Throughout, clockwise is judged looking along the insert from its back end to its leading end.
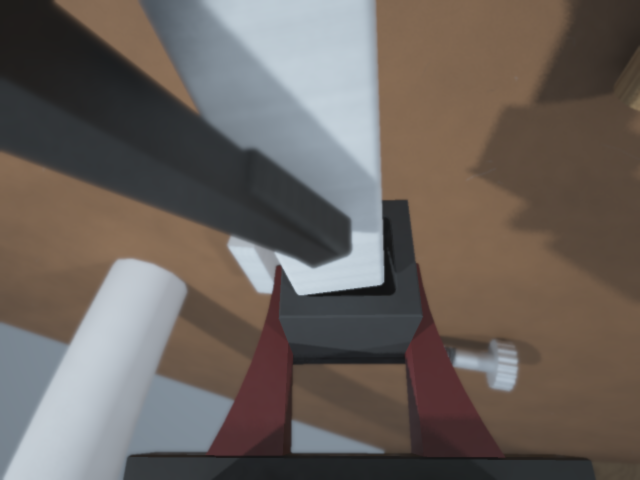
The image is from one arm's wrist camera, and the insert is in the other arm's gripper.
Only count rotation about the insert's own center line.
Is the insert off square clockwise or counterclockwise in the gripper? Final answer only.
Counterclockwise
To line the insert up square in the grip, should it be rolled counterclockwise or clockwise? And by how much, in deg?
5° clockwise
